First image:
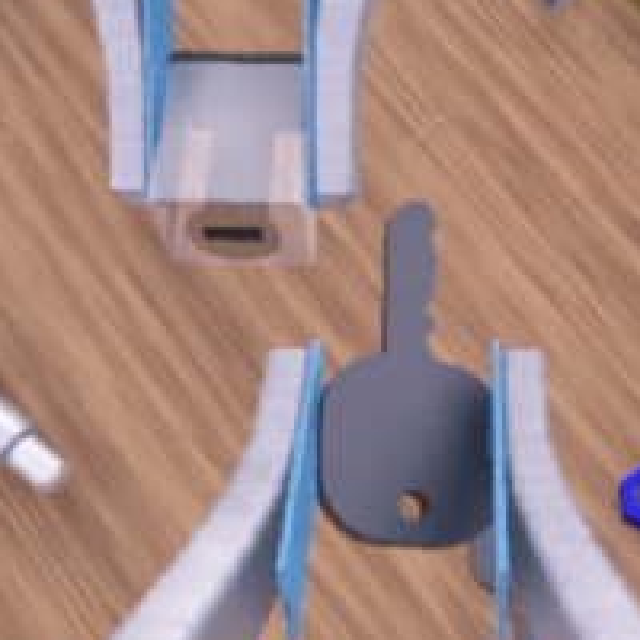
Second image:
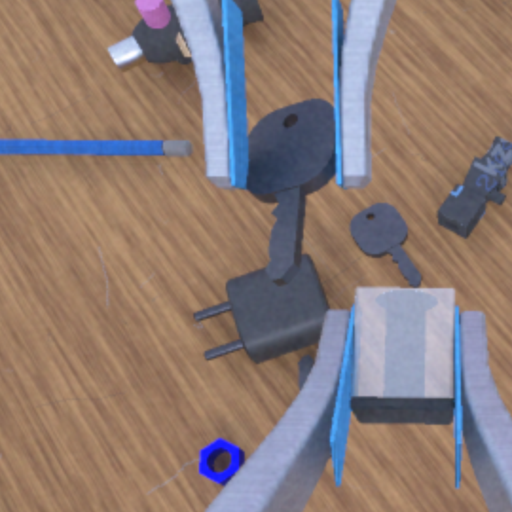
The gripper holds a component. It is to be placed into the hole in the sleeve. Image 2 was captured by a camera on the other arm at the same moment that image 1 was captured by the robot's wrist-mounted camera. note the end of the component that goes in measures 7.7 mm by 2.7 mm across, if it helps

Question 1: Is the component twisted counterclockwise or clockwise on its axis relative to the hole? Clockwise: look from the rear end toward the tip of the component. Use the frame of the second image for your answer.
clockwise
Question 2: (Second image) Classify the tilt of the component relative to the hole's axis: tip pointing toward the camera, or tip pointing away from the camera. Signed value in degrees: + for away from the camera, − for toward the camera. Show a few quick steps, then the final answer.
Tip at (279, 282)
30 mm back along its center line: (290, 166)
If it were straight, that would be at (290, 155)
The difference has a component of 9.8 px away from the camera
At about 2.45 px/mm, that's 9.8 / 2.45 = 4.0 mm
Its rear end leans asin(4.0 / 30) = 8° that way, so its tip points toward the camera
Answer: -8
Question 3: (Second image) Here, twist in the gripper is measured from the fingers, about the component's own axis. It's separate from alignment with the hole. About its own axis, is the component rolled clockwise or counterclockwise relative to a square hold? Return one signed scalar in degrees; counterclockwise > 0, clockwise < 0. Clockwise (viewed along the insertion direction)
-21
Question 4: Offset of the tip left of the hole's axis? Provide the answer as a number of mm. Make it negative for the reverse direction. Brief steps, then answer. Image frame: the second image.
Tip at (279, 282), hole at (406, 301)
Gap along the axis ≈ 0.6 mm
Pushed straight in, it lands at (279, 285)
Its miss has a component of 127.6 px left
Scale that way ≈ 4.73 px/mm
Offset = 127.6 / 4.73 = 27.0 mm
Answer: 27.0
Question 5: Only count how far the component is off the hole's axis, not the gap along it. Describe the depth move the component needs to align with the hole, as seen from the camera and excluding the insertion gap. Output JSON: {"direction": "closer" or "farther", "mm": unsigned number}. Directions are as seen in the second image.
{"direction": "farther", "mm": 4.9}
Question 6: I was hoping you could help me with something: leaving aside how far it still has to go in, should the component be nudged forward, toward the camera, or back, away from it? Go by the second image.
back
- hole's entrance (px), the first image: (233, 233)
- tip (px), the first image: (414, 205)
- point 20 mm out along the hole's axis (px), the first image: (218, 359)
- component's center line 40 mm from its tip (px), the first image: (410, 495)
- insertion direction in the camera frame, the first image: [0.02, -0.93, 0.38]
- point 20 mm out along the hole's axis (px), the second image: (408, 218)
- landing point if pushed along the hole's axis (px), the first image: (414, 201)
